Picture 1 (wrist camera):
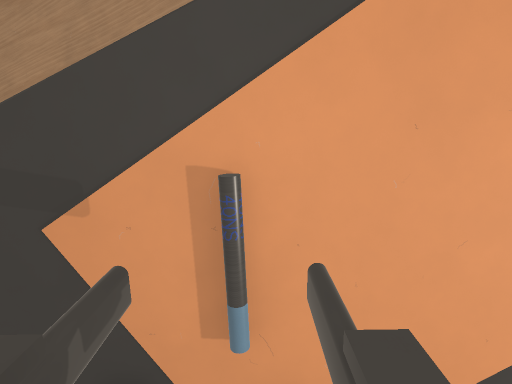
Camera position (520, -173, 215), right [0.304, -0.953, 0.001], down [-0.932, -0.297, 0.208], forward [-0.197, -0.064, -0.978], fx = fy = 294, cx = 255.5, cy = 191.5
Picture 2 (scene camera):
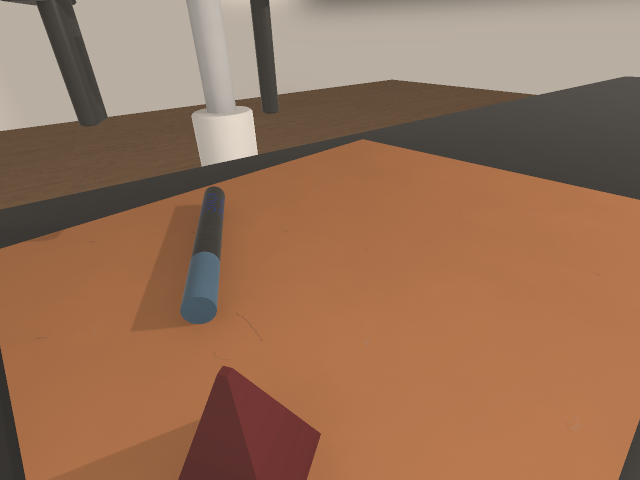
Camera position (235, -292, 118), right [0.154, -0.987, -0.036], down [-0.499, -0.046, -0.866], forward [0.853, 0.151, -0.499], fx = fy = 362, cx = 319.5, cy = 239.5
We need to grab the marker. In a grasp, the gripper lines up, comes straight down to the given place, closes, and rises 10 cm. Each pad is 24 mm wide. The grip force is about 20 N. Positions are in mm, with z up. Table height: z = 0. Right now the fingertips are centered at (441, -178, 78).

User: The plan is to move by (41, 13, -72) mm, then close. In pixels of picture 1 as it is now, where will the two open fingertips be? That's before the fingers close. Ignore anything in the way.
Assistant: (166, 179) and (291, 177)

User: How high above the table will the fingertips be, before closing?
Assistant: 6 mm

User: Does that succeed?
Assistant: Yes.

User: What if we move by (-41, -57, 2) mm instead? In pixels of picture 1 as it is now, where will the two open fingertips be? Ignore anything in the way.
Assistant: (214, 381) and (379, 379)

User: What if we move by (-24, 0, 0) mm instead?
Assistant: (120, 326) and (291, 324)
